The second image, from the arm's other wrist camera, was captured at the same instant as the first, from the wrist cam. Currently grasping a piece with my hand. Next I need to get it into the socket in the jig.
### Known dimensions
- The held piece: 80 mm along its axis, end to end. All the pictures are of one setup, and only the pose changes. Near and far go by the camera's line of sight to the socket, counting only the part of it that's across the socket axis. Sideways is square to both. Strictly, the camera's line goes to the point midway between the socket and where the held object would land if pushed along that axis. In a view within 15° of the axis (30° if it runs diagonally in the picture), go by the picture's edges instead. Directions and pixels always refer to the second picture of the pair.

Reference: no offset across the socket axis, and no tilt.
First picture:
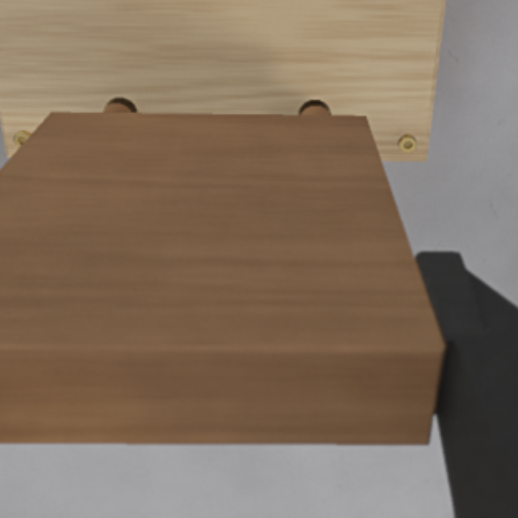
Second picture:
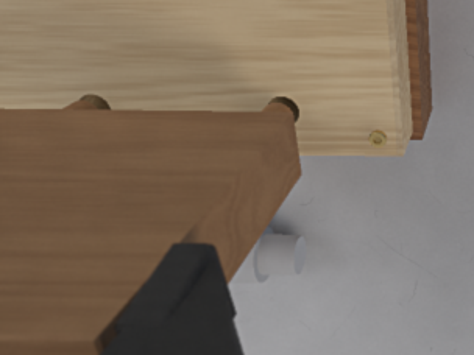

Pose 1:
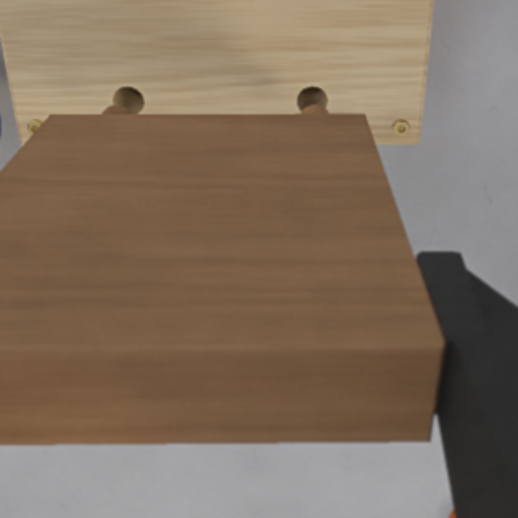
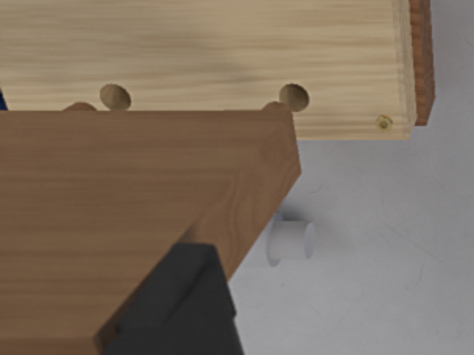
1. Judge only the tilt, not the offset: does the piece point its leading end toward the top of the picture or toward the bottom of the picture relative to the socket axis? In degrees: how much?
0 deg

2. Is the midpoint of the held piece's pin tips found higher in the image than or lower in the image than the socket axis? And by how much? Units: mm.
0.0 mm

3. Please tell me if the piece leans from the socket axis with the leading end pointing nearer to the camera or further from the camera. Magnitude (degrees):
0 deg
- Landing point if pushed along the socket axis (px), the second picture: x=204, y=98
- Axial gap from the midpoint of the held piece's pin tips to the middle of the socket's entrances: 11.2 mm

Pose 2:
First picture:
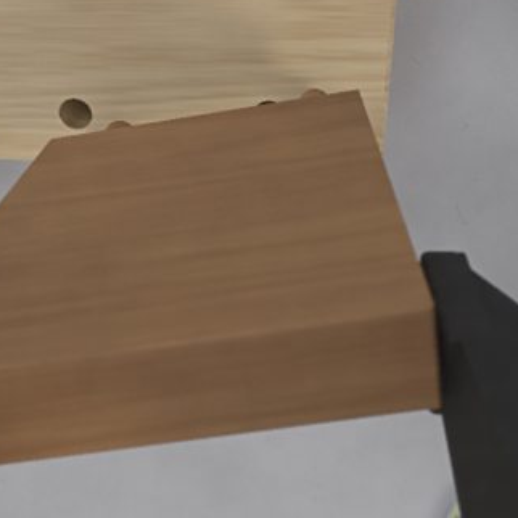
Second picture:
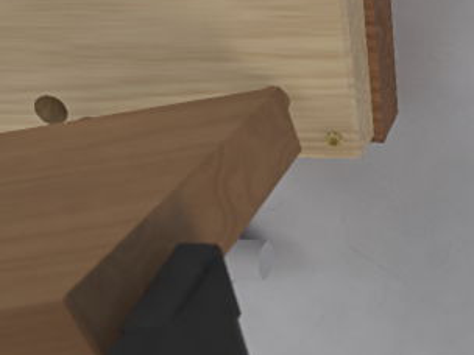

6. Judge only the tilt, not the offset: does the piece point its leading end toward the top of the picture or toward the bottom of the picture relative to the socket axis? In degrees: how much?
Up, 1 deg

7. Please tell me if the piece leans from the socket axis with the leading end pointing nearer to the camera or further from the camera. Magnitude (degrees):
Nearer, 1 deg
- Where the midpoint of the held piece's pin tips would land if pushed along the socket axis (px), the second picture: x=189, y=110
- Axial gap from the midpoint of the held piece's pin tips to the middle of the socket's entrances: 3.1 mm

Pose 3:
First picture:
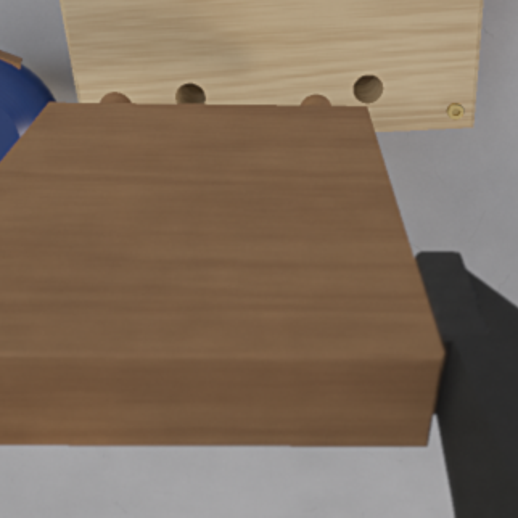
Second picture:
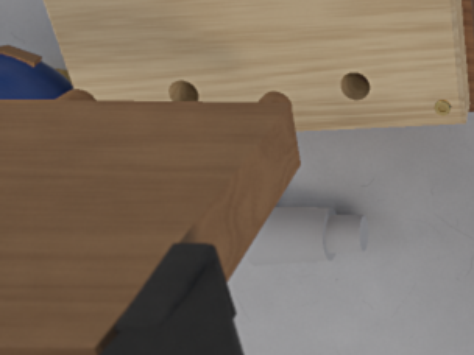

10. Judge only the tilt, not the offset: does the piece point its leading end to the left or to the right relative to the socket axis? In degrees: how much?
0 deg

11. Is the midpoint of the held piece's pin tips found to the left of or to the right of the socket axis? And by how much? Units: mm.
Left, 13.9 mm

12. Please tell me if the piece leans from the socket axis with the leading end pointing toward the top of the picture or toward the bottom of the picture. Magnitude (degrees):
Up, 4 deg
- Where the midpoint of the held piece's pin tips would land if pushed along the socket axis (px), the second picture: x=212, y=81
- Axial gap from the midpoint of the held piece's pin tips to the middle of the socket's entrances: 16.4 mm
